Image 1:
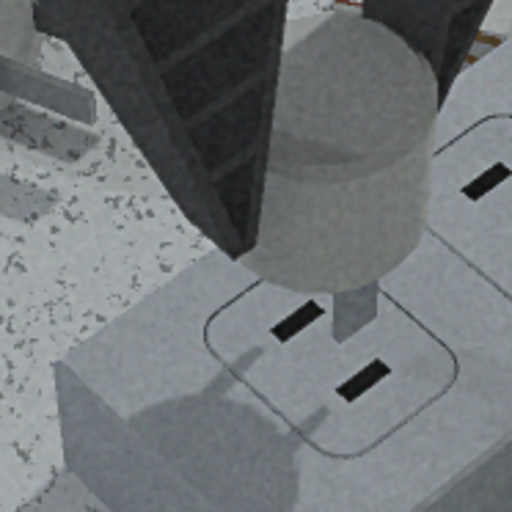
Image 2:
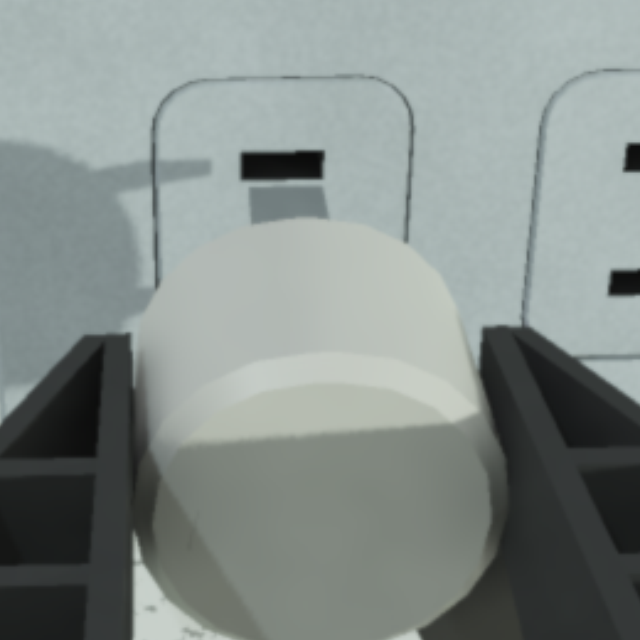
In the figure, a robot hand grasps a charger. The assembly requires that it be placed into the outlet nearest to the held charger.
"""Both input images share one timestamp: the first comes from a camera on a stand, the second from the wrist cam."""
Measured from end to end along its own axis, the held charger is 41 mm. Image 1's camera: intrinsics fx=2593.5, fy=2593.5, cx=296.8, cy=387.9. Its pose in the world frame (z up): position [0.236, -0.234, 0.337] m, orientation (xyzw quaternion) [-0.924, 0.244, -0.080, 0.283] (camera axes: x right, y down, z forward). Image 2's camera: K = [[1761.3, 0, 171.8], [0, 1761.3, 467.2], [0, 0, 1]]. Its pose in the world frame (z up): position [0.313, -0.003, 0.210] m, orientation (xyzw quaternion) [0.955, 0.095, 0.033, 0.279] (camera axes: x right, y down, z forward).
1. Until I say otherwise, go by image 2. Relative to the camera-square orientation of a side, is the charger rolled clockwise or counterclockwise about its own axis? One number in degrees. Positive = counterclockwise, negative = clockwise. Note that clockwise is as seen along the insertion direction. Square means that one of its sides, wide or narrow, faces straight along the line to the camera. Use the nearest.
-8.4
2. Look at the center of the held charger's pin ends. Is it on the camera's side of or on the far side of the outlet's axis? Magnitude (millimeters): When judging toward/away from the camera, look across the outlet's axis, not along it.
camera's side, 2 mm
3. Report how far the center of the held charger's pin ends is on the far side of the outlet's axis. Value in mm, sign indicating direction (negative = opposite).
-2
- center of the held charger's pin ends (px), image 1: (320, 298)
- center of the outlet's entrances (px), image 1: (330, 350)
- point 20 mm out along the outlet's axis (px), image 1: (333, 257)
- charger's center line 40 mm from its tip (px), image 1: (326, 92)
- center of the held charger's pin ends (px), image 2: (284, 259)
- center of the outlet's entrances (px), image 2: (281, 229)
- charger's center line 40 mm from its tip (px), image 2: (321, 515)
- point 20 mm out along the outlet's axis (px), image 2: (296, 331)
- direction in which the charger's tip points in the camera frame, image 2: [-0.01, -0.54, 0.84]
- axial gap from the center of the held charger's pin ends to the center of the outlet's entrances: 10 mm
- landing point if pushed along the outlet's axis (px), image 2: (277, 211)
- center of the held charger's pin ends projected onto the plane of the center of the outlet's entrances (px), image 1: (318, 343)
